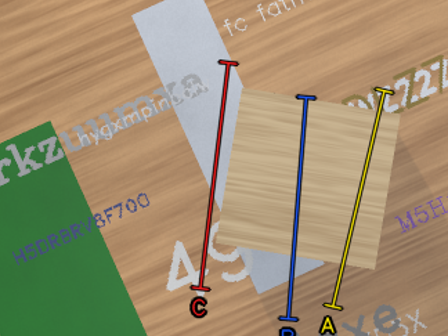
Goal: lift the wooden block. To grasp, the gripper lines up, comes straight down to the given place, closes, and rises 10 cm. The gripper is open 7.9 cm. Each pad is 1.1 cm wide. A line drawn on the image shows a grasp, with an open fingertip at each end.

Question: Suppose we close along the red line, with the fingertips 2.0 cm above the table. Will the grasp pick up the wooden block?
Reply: No
